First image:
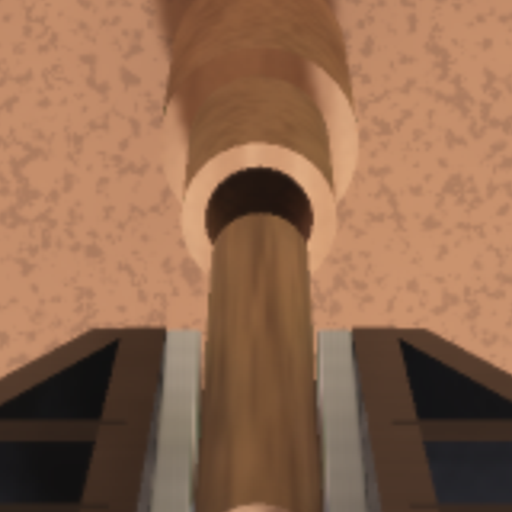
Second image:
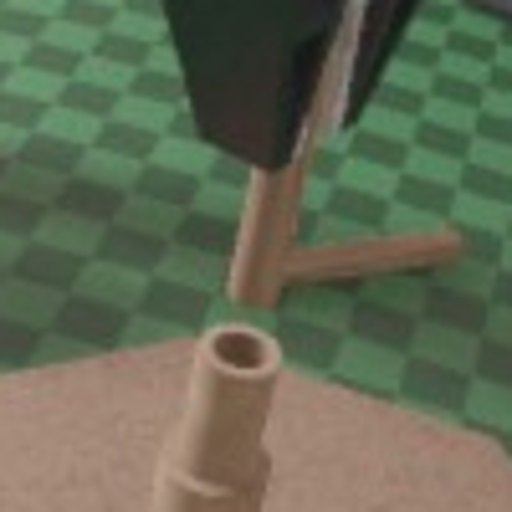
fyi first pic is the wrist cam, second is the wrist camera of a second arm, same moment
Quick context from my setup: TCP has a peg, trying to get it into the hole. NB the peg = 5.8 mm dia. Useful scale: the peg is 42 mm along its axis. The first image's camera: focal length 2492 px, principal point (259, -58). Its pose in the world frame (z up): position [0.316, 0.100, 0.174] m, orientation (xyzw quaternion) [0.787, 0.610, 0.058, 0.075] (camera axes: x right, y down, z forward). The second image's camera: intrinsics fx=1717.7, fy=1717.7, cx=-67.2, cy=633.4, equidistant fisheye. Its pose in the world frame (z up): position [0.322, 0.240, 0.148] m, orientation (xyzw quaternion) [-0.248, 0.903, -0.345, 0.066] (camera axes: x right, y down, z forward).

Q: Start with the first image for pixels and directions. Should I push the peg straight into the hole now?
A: Yes. It's lined up and straight, so push it straight in.
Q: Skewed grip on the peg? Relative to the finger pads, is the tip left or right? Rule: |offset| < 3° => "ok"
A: ok
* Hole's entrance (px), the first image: (259, 219)
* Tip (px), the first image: (260, 260)
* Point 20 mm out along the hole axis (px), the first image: (259, 330)
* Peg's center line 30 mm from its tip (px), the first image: (259, 460)
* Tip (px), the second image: (252, 294)
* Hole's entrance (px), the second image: (240, 350)
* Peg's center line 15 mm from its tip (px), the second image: (277, 184)
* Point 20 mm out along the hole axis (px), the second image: (271, 207)
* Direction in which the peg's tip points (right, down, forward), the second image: [-0.06, 0.65, 0.75]
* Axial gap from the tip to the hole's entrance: 8.2 mm
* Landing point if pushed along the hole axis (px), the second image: (240, 350)
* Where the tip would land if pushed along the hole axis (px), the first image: (260, 219)
